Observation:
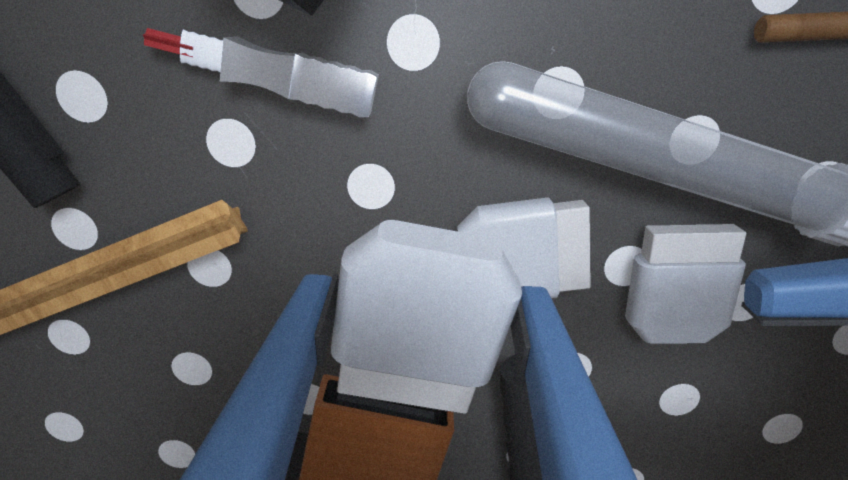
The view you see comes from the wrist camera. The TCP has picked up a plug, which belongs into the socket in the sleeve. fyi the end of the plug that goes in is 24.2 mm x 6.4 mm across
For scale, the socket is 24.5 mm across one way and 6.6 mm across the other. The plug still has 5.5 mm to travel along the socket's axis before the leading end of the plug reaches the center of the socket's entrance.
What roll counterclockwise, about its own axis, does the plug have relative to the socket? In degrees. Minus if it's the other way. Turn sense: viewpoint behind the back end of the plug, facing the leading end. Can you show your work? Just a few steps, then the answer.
Across its leading end, its midline runs from (339, 379) to (466, 400)
Matched to the socket, that would run from (339, 379) to (466, 400)
So it's rolled about 0°
Answer: 0
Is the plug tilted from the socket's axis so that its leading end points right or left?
right
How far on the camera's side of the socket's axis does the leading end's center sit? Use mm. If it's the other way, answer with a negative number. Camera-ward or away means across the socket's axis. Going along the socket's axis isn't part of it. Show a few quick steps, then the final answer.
Leading end at (403, 390), socket at (387, 402)
Gap along the axis ≈ 5.5 mm
Pushed straight in, it lands at (397, 412)
Its miss has a component of 6.9 px towards the camera
Scale that way ≈ 3.59 px/mm
Offset = 6.9 / 3.59 = 1.9 mm
Answer: 1.9
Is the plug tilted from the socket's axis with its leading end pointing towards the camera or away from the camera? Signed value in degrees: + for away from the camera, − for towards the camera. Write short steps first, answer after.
If it were straight, the plug would be seen about 51° from end-on
It's seen about 41° from end-on
Its back end leans 51 - 41 = 10° towards the camera, so its leading end points away from the camera
Answer: 10
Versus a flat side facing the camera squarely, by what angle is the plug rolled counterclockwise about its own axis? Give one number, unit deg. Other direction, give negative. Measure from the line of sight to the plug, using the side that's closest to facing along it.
6
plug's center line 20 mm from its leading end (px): (423, 310)
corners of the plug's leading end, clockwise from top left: (342, 367), (466, 387), (467, 414), (336, 393)
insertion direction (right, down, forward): [-0.24, 0.89, 0.39]
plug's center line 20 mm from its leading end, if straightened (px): (429, 300)
